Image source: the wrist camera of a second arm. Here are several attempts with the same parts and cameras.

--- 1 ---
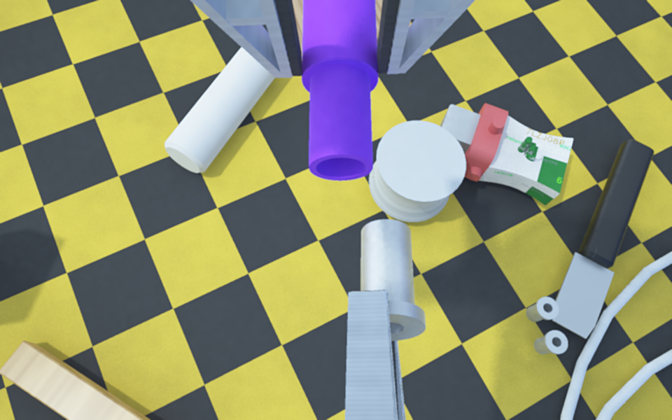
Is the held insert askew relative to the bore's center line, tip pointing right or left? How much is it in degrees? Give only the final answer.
right, 2 degrees
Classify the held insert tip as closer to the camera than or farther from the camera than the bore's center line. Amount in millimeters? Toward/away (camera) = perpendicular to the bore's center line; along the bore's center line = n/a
closer, 1.1 mm
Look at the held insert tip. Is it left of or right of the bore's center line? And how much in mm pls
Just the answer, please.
right, 7.2 mm
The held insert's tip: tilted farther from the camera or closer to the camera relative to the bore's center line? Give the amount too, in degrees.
farther, 14 degrees
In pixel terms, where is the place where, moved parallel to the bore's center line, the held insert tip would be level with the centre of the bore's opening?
[383, 164]
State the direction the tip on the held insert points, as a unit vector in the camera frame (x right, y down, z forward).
[0.03, -0.83, 0.55]

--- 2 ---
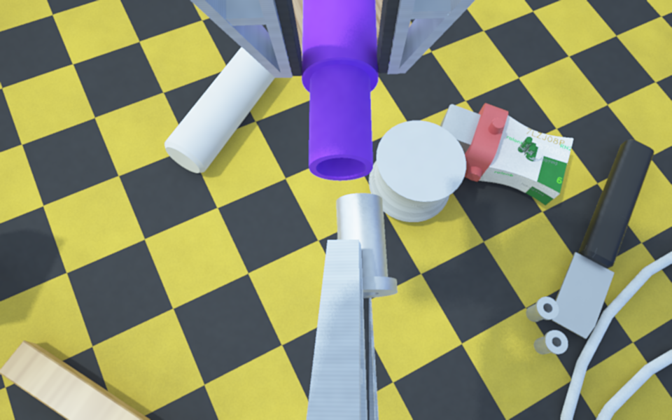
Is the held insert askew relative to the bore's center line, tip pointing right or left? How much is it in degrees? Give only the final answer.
left, 2 degrees
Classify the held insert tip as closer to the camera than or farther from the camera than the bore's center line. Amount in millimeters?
farther, 2.3 mm
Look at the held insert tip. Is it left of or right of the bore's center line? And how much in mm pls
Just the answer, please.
right, 3.1 mm
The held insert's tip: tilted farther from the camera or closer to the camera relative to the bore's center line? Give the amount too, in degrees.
closer, 3 degrees
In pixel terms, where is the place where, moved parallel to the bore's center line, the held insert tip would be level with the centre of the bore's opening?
[358, 173]
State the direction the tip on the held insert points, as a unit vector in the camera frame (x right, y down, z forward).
[-0.04, -0.96, 0.29]

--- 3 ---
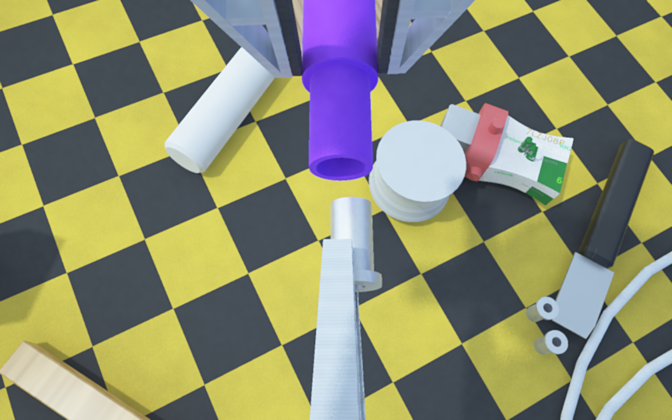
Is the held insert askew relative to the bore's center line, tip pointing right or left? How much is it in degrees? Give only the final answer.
0 degrees
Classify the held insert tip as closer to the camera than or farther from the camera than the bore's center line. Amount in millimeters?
farther, 12.7 mm
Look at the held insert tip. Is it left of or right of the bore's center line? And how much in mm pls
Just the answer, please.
right, 1.8 mm
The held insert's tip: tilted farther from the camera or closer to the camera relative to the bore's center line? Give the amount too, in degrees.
0 degrees
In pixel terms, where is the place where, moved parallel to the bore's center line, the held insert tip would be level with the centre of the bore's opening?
[350, 194]
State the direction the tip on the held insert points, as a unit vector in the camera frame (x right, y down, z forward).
[-0.01, -0.94, 0.33]
